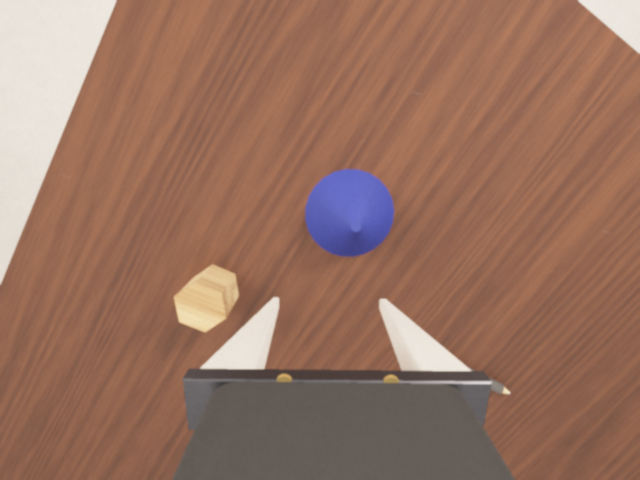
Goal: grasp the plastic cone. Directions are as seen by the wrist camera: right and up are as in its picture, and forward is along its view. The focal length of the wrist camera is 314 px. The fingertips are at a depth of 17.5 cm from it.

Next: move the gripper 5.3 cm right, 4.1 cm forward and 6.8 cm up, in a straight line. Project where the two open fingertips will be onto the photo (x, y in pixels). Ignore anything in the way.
(364, 191) and (445, 192)

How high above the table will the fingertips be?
4.0 cm

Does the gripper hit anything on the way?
No.

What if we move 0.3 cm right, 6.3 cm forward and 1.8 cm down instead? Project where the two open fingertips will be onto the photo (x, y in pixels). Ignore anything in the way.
(293, 309) and (367, 310)

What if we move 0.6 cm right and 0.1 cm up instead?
(289, 301) and (390, 302)
